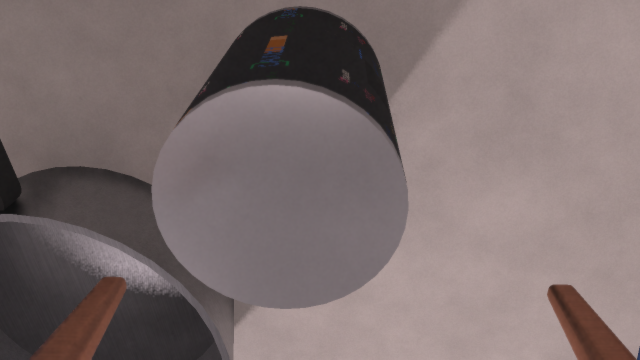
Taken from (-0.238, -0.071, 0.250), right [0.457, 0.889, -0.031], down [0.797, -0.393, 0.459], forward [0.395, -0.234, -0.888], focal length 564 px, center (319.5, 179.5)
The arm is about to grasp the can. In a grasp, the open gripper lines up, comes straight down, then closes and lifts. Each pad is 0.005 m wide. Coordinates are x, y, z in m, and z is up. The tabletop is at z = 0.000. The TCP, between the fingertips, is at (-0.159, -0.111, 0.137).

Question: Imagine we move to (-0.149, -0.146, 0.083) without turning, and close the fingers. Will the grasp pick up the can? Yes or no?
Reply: No

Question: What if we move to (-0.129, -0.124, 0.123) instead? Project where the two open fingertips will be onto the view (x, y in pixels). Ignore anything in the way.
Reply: (164, 340) and (518, 348)

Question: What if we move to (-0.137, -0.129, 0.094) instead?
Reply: (162, 268) and (472, 274)

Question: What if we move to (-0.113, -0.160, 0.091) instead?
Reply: (134, 340) and (415, 346)

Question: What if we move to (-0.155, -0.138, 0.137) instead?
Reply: (53, 328) and (452, 336)
